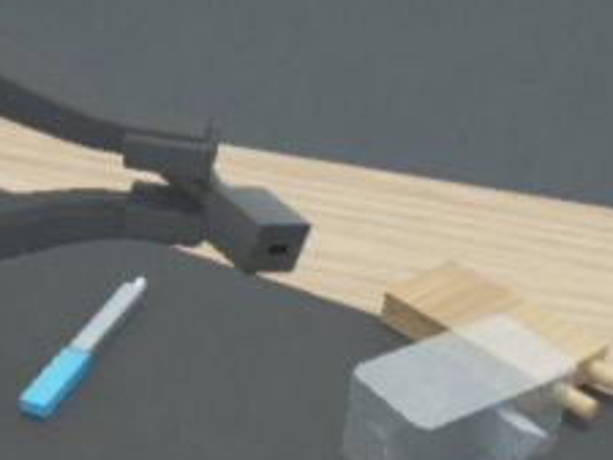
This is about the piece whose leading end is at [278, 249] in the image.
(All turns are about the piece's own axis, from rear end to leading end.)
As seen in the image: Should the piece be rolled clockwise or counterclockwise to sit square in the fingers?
Counterclockwise
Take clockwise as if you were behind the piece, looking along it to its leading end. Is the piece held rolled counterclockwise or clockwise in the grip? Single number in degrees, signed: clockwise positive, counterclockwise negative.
-18
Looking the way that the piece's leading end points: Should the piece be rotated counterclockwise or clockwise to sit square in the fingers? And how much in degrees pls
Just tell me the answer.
18° clockwise
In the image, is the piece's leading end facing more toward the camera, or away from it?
Toward
